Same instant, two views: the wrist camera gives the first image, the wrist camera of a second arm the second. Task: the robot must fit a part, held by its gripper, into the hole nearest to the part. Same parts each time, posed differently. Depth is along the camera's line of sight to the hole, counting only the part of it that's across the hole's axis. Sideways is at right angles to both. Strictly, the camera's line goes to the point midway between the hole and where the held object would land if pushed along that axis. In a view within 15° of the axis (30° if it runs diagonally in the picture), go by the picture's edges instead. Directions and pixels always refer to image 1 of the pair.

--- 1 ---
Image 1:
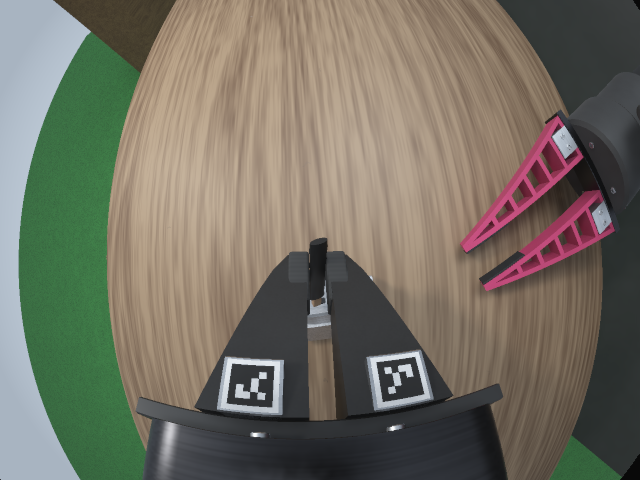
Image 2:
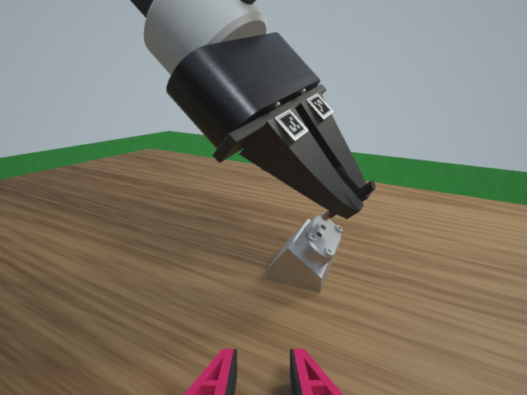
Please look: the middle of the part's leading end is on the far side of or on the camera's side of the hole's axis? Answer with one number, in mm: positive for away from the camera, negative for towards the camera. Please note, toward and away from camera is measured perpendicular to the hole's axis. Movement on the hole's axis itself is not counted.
-3.1

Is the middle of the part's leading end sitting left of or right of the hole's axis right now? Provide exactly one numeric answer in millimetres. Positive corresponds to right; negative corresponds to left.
-2.9

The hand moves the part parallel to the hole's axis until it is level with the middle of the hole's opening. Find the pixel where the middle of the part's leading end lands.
(318,307)

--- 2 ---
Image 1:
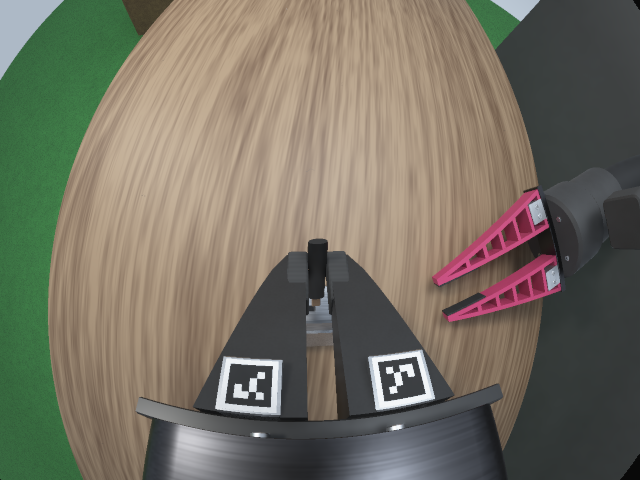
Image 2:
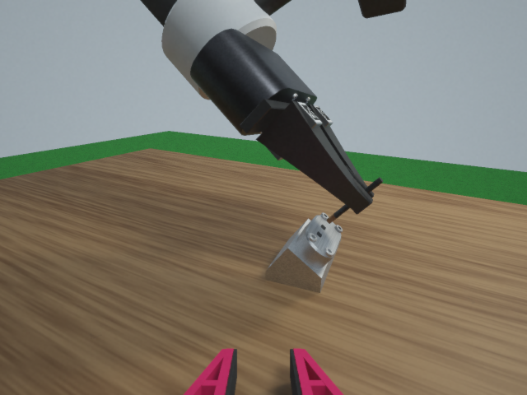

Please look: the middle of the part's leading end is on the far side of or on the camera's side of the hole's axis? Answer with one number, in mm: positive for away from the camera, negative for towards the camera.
0.0

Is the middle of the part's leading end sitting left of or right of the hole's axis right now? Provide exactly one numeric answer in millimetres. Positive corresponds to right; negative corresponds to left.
1.9

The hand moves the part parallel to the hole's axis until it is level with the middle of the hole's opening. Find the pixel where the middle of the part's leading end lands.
(314,309)

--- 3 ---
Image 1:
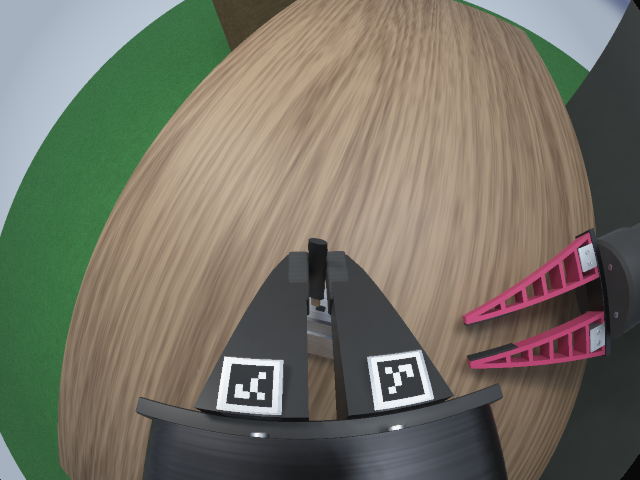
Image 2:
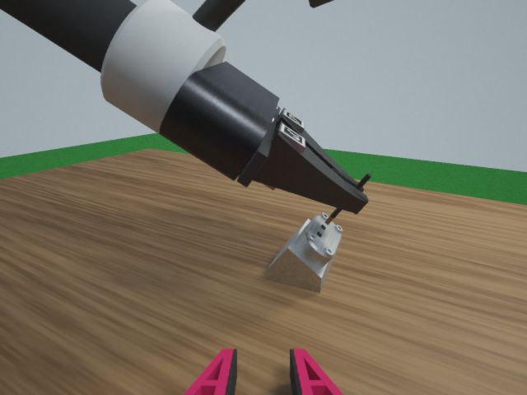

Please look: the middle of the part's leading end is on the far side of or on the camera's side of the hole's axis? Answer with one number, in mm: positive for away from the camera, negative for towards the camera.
0.4

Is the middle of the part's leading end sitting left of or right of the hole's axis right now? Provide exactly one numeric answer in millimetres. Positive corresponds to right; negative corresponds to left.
-2.9

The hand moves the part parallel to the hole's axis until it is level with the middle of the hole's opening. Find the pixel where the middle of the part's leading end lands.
(315,306)
